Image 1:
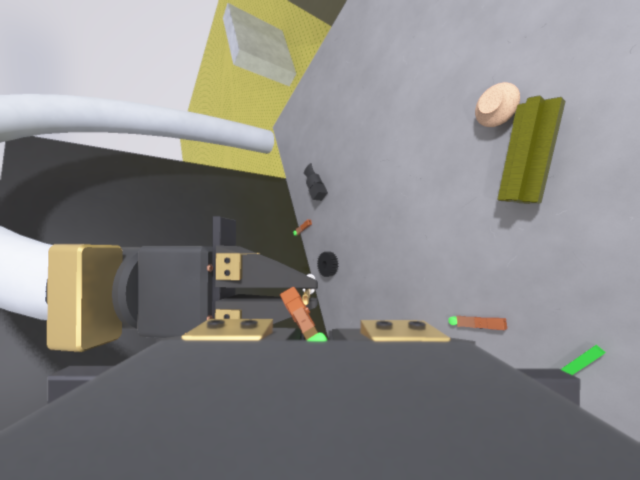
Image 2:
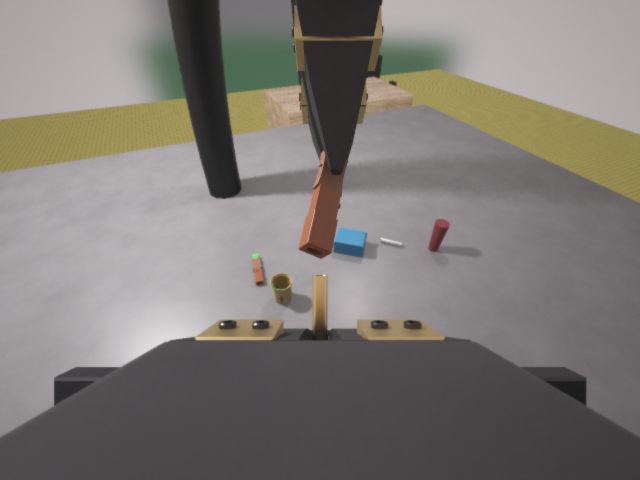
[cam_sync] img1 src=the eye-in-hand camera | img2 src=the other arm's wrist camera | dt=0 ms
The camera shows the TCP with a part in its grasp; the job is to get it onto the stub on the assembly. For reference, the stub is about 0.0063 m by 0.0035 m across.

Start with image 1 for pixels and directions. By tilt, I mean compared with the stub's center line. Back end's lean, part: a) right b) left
a
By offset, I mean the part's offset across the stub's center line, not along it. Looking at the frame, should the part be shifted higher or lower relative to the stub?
Lower
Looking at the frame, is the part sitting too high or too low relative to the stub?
Too high
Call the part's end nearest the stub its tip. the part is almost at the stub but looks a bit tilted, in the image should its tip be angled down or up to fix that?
its tip should be angled down.
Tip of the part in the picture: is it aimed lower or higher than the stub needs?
higher
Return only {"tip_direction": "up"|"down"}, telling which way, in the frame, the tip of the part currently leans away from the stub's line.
{"tip_direction": "up"}
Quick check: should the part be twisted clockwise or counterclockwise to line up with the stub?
clockwise
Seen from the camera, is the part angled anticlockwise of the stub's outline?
Yes
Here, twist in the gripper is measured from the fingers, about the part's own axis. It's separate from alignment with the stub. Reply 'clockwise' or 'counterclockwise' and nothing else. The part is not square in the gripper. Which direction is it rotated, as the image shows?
counterclockwise
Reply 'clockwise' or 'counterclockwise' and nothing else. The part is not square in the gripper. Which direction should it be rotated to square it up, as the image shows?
clockwise
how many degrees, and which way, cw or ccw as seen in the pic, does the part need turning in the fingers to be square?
27° cw
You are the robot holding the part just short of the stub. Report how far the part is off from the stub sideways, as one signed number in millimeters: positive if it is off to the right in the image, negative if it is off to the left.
-7 mm
